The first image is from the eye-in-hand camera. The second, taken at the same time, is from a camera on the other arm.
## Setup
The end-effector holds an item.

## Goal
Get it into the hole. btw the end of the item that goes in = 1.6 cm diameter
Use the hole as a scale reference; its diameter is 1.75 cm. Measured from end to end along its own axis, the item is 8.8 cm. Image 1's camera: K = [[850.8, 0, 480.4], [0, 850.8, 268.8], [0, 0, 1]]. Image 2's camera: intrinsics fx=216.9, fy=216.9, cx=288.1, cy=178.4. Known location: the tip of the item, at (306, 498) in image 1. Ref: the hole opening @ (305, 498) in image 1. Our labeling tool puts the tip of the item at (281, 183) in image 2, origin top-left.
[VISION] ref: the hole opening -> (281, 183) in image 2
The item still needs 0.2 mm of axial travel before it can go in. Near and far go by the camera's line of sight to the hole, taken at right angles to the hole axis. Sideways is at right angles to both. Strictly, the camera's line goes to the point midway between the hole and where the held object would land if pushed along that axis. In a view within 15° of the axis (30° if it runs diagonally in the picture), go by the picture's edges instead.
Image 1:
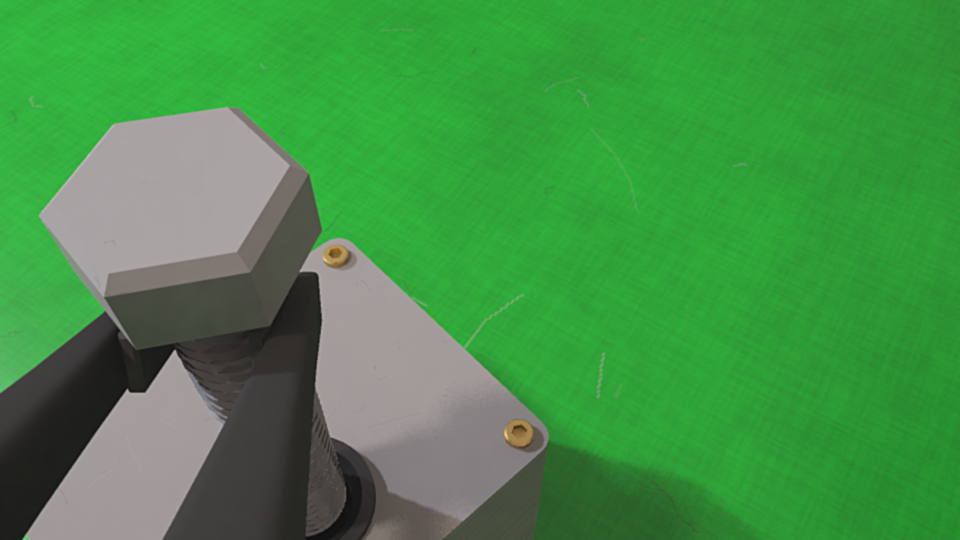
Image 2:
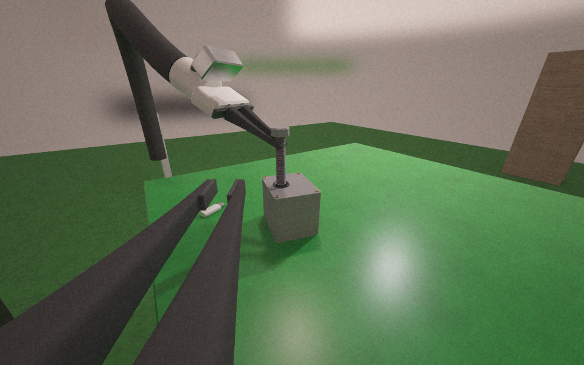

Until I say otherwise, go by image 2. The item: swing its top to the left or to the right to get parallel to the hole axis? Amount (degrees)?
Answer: 0°
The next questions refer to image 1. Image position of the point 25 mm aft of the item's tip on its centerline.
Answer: (281, 440)
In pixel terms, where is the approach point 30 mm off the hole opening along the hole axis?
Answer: (275, 427)
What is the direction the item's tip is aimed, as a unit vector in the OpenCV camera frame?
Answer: [0.00, 0.60, 0.80]
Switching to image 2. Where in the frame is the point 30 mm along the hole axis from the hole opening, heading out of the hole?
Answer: (280, 165)
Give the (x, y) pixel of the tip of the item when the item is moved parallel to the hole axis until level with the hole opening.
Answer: (281, 183)
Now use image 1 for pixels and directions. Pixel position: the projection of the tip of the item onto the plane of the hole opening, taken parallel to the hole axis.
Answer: (306, 498)
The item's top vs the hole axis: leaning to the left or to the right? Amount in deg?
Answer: 0°
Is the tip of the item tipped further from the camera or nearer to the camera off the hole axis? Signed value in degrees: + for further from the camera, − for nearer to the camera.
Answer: 0
